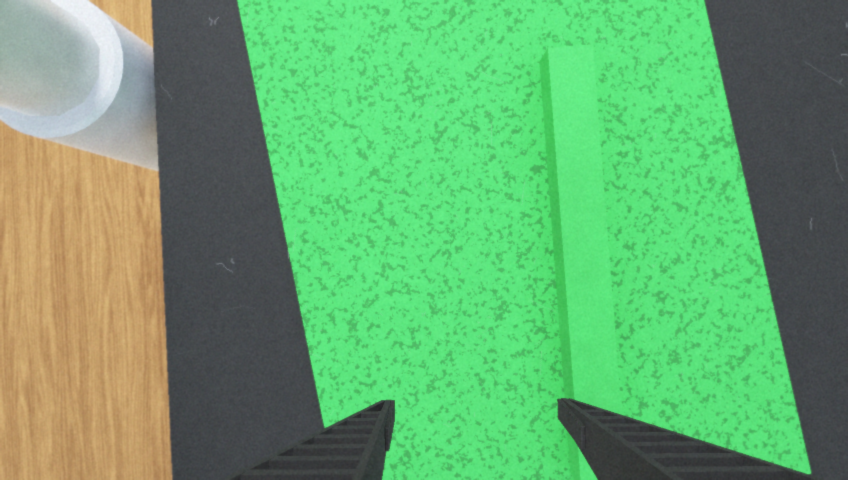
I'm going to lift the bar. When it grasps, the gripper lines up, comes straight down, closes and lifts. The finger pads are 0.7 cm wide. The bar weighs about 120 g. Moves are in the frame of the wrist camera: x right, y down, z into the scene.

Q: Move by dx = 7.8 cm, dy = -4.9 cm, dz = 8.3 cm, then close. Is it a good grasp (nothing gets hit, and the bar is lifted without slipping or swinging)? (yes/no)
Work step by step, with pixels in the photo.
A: Open fingertips: [541, 264] and [645, 263]
Their height above the table: 2.5 cm
Way in: clear.
Between the pads: nothing. They close 0.7 cm short of it.
Answer: no
